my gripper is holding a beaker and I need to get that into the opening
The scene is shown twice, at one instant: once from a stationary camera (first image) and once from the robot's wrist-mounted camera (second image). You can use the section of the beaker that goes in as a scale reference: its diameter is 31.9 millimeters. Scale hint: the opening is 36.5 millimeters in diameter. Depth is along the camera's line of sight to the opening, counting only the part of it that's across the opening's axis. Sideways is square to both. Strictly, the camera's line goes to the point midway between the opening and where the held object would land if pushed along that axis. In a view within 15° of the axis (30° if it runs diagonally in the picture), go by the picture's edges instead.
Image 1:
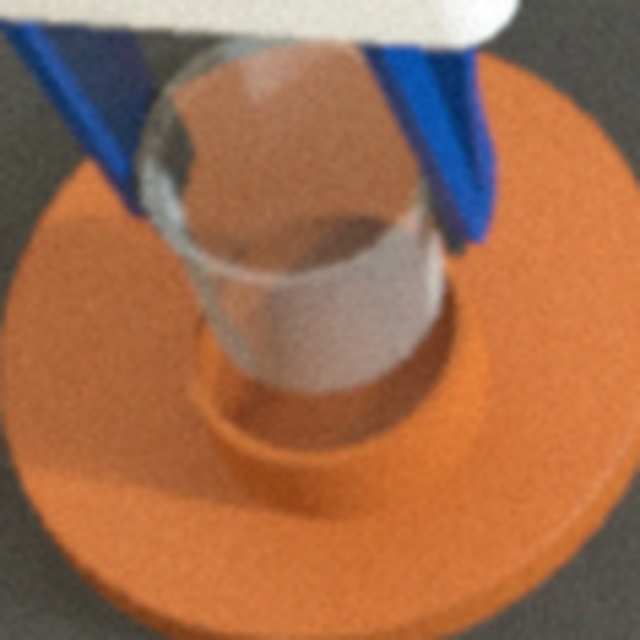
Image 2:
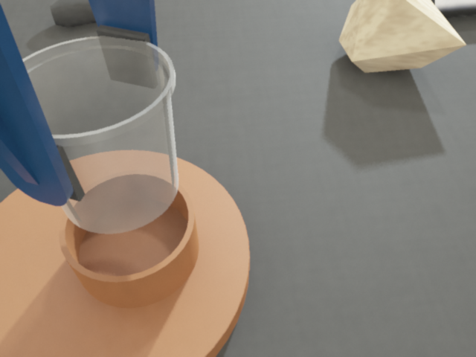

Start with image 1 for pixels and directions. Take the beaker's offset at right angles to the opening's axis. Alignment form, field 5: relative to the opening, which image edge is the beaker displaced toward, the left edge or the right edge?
Right edge
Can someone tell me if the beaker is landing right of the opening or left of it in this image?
It's landing right of it.
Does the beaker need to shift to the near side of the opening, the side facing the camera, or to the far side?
far
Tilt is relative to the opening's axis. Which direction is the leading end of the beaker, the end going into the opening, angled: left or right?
left
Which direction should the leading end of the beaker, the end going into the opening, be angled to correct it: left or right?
right
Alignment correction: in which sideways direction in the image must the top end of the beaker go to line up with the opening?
Left
